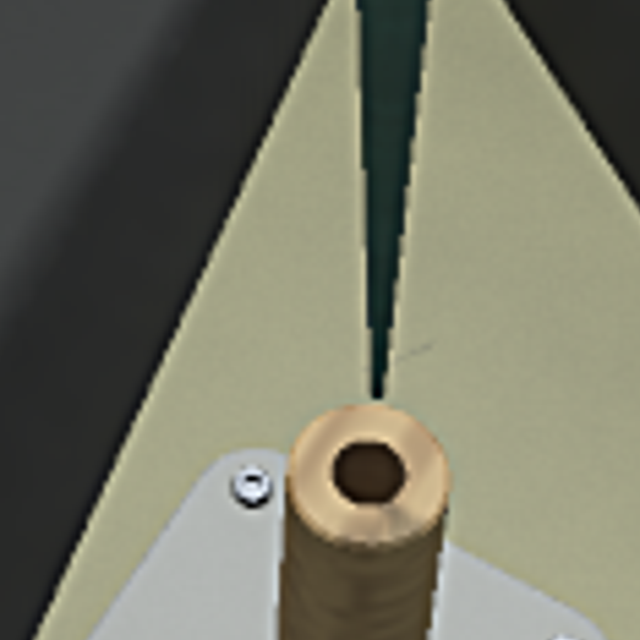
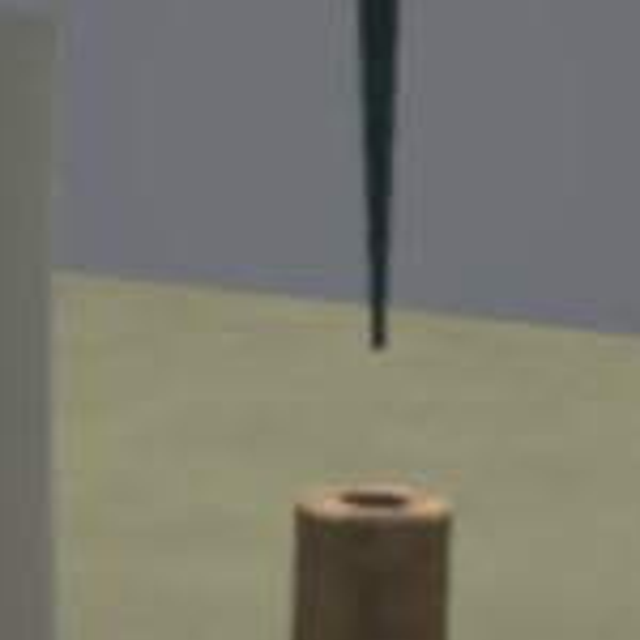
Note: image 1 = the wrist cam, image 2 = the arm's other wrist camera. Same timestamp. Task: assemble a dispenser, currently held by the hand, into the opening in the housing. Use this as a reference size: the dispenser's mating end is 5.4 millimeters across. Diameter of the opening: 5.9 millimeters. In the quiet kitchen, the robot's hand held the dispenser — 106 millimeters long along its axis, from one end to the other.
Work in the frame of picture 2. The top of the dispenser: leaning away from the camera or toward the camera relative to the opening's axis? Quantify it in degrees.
Away, 1 deg
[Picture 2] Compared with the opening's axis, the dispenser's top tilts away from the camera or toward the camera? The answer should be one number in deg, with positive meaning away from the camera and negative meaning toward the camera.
1
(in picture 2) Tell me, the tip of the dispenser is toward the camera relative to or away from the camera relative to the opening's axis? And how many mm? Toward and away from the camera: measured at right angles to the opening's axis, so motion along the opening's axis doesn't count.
Toward, 1.0 mm
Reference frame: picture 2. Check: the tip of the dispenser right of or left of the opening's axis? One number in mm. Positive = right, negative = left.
0.0
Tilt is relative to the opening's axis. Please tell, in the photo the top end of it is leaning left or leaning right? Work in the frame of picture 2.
left
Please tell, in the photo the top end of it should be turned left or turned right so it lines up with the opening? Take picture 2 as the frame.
right
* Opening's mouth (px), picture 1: (368, 472)
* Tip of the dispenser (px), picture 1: (377, 393)
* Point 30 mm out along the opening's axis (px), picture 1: (392, 239)
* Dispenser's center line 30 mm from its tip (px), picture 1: (388, 133)
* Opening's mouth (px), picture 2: (373, 499)
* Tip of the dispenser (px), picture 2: (378, 349)
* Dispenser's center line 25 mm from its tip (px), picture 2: (378, 38)
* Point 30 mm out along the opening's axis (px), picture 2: (386, 130)
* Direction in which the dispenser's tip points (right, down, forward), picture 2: [0.00, 1.00, 0.01]
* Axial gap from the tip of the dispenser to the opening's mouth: 12.4 mm
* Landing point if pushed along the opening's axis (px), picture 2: (373, 502)
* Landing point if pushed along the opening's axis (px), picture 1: (368, 484)
